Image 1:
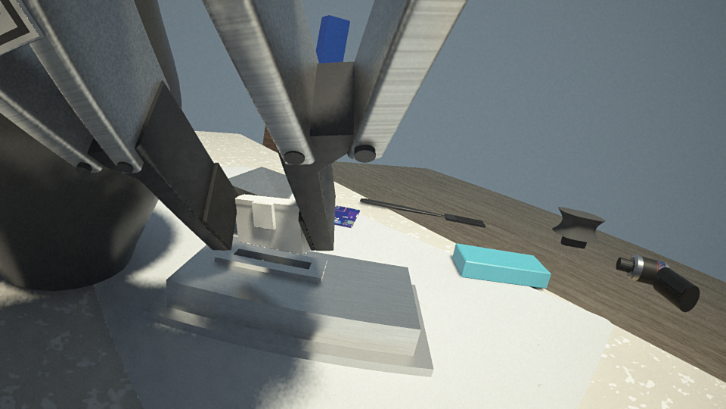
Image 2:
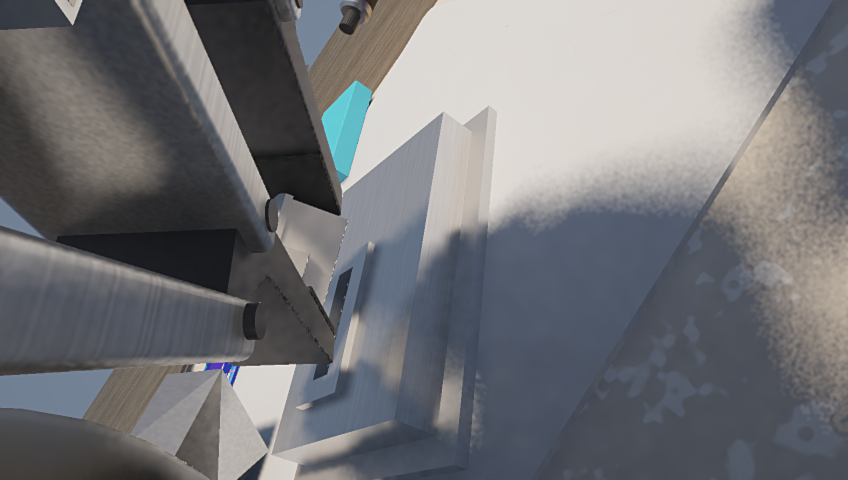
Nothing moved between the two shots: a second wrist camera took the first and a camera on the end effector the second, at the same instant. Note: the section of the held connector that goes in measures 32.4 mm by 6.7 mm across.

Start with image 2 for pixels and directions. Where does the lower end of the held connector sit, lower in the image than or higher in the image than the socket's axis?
higher
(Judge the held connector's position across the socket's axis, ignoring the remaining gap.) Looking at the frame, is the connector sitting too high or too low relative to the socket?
Too high
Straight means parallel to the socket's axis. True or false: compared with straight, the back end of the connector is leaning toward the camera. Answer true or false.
true
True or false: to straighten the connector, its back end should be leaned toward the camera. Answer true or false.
false
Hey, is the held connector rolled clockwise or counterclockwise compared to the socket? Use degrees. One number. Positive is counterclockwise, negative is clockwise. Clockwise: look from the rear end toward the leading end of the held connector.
-26
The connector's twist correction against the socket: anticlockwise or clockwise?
The twist correction is anticlockwise.
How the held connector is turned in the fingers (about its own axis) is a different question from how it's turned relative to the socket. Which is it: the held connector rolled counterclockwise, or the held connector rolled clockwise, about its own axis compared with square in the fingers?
clockwise
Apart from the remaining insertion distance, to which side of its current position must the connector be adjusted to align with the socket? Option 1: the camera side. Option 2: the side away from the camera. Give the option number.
2
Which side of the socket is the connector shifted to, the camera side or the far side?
The camera side, 10 mm.
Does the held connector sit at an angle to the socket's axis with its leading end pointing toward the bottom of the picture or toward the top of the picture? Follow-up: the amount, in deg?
up, 9°
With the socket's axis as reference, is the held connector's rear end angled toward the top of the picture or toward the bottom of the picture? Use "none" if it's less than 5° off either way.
down
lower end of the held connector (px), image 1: (274, 245)
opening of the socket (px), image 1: (272, 258)
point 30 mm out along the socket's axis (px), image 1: (279, 190)
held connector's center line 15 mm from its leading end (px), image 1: (270, 207)
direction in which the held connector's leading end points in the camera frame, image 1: [0.03, 0.97, 0.24]
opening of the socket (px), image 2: (333, 321)
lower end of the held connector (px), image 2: (325, 280)
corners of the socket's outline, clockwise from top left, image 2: (339, 275), (353, 266), (327, 374), (312, 380)
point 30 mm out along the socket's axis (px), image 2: (234, 275)
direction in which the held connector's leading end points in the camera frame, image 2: [0.77, 0.29, 0.57]
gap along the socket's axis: 1.1 cm
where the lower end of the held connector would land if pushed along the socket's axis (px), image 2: (361, 297)
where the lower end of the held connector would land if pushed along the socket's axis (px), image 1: (271, 272)
